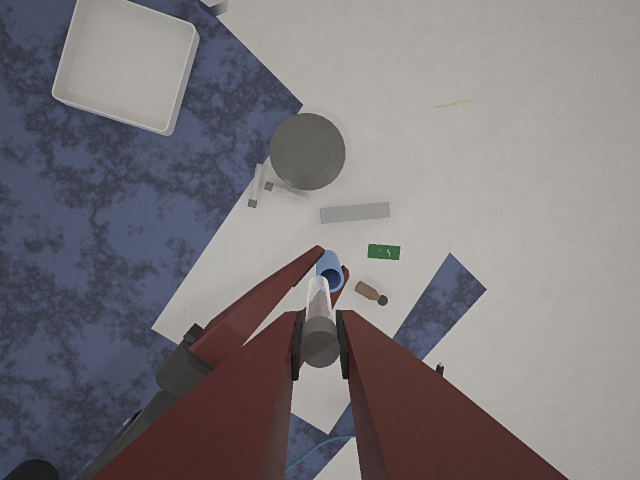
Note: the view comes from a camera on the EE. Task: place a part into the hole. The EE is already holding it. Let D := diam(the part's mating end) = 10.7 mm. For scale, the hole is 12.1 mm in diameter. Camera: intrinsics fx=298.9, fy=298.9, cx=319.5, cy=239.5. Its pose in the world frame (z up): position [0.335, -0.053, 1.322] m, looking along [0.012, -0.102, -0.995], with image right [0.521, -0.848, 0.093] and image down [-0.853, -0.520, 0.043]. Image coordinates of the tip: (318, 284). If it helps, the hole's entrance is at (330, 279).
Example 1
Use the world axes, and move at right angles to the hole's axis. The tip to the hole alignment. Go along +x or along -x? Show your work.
Move right ≈ 6.6 mm, along [0.59, -0.80, 0.09]
Move farther from the camera ≈ -0.3 mm, along [-0.79, -0.60, -0.12]
x: 6.6 × 0.59 + -0.3 × -0.79 = 4.1 mm
So: +x

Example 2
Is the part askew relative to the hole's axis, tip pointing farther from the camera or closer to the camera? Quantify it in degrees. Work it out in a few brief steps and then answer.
If it were straight, the part would be seen about 18° from end-on
It's seen about 18° from end-on
Its rear end leans 18 - 18 = 0°
So: 0°

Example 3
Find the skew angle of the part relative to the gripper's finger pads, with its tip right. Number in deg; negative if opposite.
0

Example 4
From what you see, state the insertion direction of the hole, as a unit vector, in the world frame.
[0.15, 0.00, -0.99]

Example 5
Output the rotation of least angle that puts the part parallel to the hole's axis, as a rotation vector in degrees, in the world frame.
[0, 0, 0]

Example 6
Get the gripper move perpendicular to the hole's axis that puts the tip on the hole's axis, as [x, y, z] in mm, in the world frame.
[4.1, -5.1, 0.6]

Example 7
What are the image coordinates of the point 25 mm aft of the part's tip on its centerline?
(318, 302)

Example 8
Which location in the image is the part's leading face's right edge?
(327, 283)

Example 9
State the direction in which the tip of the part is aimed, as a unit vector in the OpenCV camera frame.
[-0.01, -0.17, 0.98]

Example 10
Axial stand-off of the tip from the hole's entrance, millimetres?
6.7 mm

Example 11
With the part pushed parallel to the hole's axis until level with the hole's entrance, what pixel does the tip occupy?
(318, 280)

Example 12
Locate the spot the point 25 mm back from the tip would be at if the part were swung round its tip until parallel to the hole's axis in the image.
(318, 302)

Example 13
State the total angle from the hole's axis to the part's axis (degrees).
0
